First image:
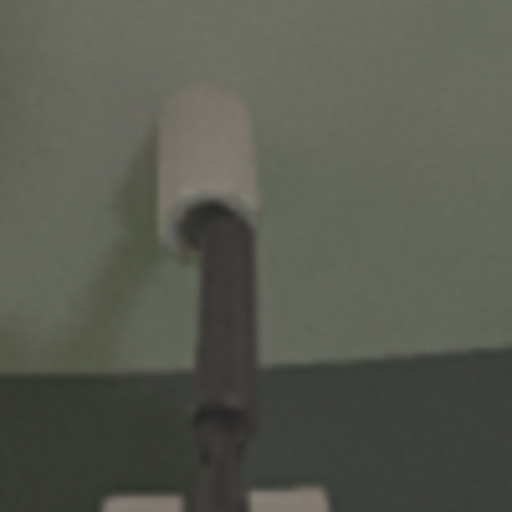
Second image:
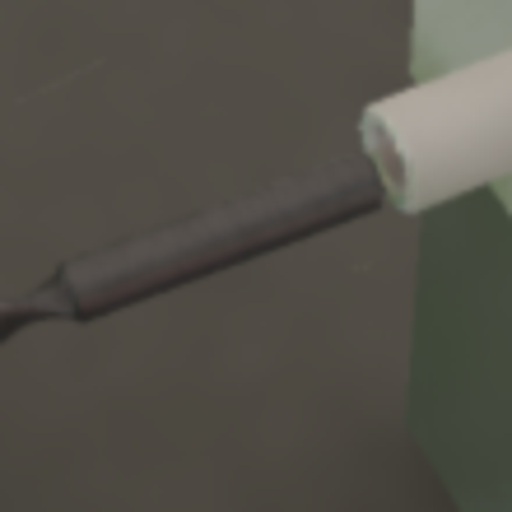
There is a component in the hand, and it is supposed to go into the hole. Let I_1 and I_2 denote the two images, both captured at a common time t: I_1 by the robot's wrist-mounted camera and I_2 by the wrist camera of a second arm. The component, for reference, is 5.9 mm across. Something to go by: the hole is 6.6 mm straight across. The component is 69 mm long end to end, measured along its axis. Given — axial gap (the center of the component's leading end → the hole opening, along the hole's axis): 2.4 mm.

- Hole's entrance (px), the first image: [210, 230]
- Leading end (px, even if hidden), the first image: [228, 234]
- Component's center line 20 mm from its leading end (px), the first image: [227, 351]
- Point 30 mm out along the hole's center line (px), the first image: [220, 404]
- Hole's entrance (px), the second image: [387, 161]
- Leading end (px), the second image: [374, 178]
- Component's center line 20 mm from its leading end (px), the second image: [176, 253]
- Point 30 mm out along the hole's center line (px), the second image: [95, 279]
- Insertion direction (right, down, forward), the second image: [0.88, -0.34, 0.35]
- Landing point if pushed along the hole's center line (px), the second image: [396, 169]
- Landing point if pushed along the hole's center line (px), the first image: [227, 223]
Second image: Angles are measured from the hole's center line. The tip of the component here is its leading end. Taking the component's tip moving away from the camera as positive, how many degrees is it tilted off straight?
-3°
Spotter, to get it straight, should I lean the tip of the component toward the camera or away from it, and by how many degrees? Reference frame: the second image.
Away from the camera, 3°
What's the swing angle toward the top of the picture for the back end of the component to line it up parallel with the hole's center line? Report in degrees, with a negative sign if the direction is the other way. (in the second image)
-1
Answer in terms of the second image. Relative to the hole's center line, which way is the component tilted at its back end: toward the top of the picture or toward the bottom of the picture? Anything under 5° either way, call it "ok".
ok
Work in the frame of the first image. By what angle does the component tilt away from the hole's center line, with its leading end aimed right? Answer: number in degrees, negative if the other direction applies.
3
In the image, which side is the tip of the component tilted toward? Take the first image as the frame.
Right
